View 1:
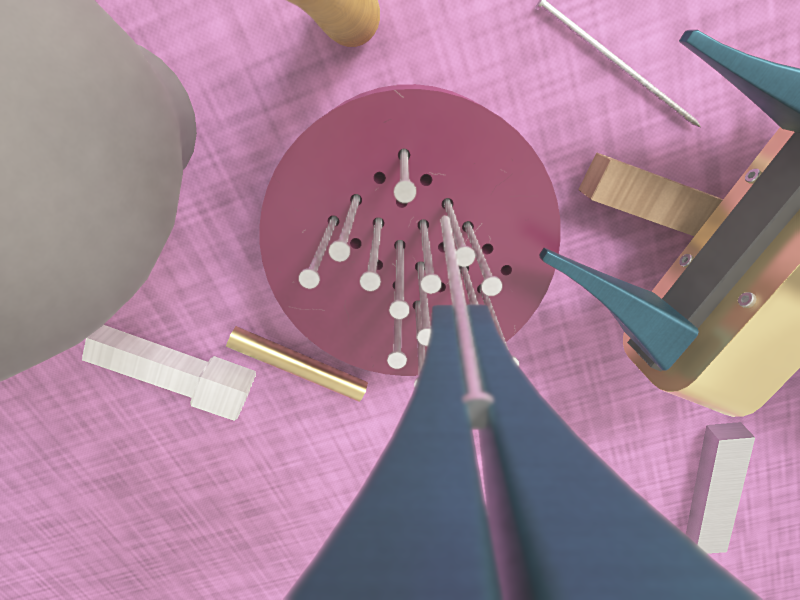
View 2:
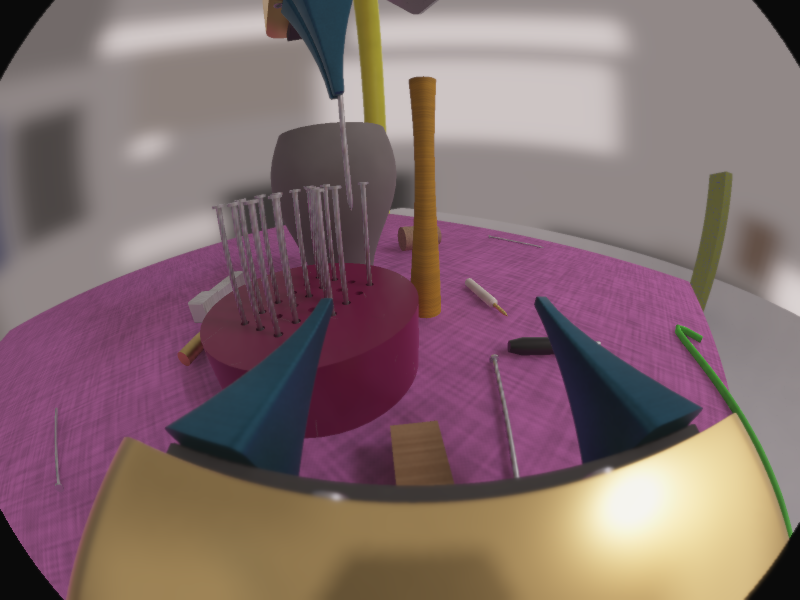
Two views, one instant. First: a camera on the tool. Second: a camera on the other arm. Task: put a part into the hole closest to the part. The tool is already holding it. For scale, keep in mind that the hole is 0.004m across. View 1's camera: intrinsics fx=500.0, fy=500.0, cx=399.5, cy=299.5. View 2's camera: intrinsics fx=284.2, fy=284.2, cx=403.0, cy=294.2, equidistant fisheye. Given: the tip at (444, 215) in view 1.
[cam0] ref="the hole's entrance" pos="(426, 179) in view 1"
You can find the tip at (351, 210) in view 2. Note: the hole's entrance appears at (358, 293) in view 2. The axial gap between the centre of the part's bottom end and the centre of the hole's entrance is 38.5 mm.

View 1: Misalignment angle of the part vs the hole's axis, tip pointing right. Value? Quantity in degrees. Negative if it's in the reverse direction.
+1

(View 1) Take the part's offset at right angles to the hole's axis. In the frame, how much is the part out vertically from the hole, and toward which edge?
1 mm, toward the bottom edge

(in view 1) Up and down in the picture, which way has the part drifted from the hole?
Down

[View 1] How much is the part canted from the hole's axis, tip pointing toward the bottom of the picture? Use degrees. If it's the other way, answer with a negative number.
-2

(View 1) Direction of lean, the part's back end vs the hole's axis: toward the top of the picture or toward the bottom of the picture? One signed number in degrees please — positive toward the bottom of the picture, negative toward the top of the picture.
+2
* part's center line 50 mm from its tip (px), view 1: (460, 312)
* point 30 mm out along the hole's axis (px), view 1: (431, 204)
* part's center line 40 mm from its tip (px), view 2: (341, 114)
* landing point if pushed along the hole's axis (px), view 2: (358, 295)
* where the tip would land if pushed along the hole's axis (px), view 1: (435, 182)
